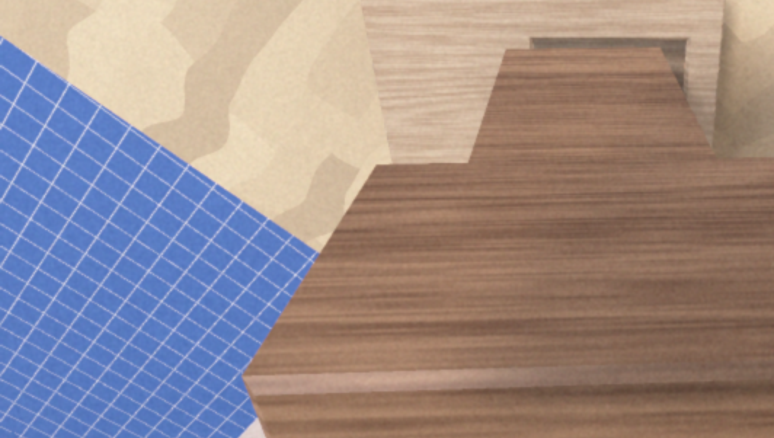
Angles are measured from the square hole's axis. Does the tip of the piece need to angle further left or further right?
Further right

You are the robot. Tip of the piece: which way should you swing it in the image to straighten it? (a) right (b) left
a

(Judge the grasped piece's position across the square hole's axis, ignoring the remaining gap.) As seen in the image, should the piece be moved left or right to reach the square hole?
Right

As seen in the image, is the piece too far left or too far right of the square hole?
Too far left
